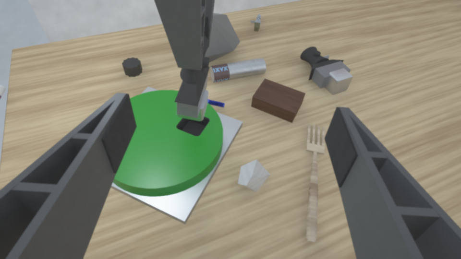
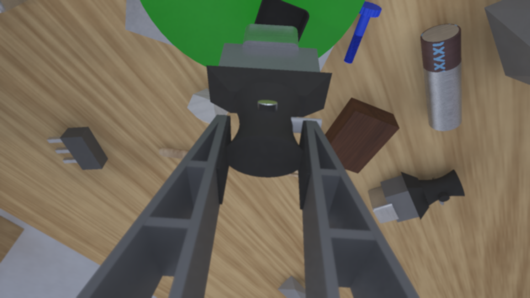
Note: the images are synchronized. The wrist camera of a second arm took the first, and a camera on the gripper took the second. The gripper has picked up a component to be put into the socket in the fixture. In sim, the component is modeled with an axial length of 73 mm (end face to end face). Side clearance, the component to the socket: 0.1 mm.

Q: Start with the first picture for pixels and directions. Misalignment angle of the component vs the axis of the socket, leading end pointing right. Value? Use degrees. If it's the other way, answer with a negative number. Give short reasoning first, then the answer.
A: Leading end at [192, 110]
30 mm back along its center line: [193, 86]
If it were straight, that would be at [190, 86]
The difference has a component of 2.8 px right
At about 1.17 px/mm, that's 2.8 / 1.17 = 2.4 mm
Its rear end leans asin(2.4 / 30) = 5° that way, so its leading end points left
So: -5
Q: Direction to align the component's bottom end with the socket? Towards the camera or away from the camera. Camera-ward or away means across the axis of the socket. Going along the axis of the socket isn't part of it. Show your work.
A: The first picture: leading end at [192, 110], socket at [193, 123]
The second picture: leading end at [270, 48], socket at [279, 27]
Let g be the gap along the axis, d the offset away from the first picture's camera, and s the offset to the right in the first picture
s ≈ 0.2 mm
In the first picture it looks 12.6 mm out along the axis: 0.66 g + 0.75 d = 12.6
In the second picture it looks -4.1 mm across the axis (right is positive): 0.97 d + 0.23 s = -4.1
Solving: g = 23.9 mm, d = -4.3 mm
So: away
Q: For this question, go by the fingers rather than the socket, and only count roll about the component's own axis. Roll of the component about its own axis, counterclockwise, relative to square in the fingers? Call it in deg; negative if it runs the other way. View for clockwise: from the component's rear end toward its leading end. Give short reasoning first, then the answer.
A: Across its leading end, its midline runs from [180, 107] to [204, 112]
Square in the fingers, that would run from [180, 107] to [204, 112]
So it's rolled about 0°
So: 0
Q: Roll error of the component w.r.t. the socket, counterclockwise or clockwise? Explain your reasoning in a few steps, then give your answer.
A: Across its leading end, its midline runs from [180, 107] to [204, 112]
Matched to the socket, that would run from [181, 105] to [203, 114]
So it's rolled about 17° counterclockwise
So: counterclockwise
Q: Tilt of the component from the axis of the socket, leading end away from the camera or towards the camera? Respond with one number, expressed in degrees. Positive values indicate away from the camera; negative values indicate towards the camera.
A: 1
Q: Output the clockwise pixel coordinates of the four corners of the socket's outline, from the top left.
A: [188, 111], [209, 119], [198, 136], [176, 127]
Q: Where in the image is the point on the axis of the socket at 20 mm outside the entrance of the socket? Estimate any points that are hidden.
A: [192, 109]
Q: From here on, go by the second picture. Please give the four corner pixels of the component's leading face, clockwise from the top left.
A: [246, 23], [296, 26], [291, 69], [246, 67]
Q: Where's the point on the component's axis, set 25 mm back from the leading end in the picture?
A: [268, 76]
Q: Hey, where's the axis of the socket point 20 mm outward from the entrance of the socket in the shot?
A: [278, 42]
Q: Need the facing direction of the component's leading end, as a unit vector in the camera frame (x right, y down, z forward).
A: [0.04, -0.73, 0.68]
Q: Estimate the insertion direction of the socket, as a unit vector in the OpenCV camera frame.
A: [0.04, -0.67, 0.74]
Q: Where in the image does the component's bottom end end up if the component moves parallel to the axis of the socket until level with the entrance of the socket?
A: [271, 29]
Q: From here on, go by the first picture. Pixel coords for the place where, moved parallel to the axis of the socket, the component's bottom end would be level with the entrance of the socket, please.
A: [193, 126]
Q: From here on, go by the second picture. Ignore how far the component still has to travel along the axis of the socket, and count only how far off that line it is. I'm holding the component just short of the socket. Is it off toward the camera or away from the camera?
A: It's off away from the camera.
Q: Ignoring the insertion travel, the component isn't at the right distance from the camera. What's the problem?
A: It's too far from the camera.
